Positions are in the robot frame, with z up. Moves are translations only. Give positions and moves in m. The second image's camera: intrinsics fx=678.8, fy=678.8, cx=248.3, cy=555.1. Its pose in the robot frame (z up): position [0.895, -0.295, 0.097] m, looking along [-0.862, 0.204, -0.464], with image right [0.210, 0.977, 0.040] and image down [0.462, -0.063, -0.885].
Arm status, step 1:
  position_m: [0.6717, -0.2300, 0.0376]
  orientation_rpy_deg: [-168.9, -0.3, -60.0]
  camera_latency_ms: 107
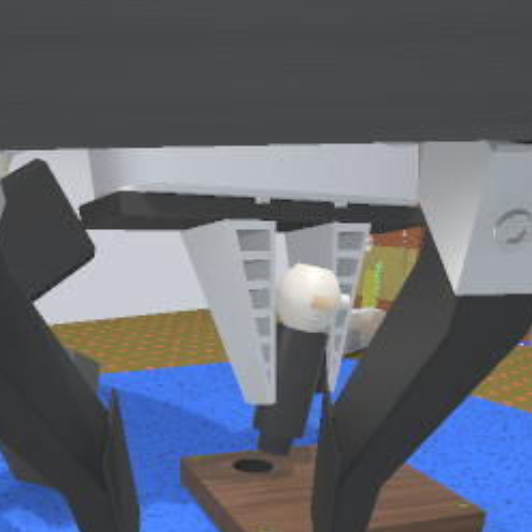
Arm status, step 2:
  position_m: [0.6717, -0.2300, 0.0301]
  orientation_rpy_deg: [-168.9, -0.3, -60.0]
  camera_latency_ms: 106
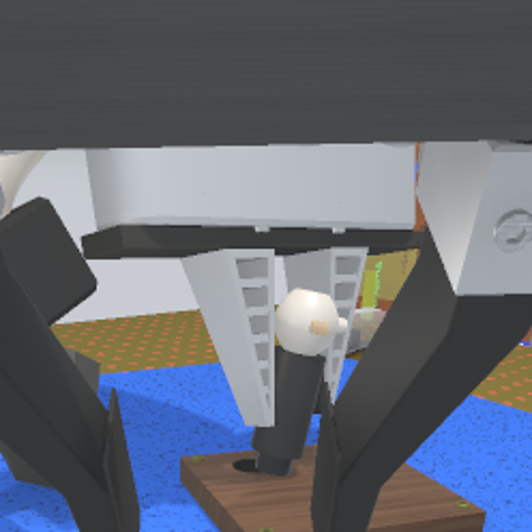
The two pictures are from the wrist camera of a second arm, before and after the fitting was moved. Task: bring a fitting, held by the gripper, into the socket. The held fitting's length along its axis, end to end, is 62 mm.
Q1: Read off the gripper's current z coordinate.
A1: 0.0301

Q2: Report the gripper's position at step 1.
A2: [0.6717, -0.2300, 0.0376]
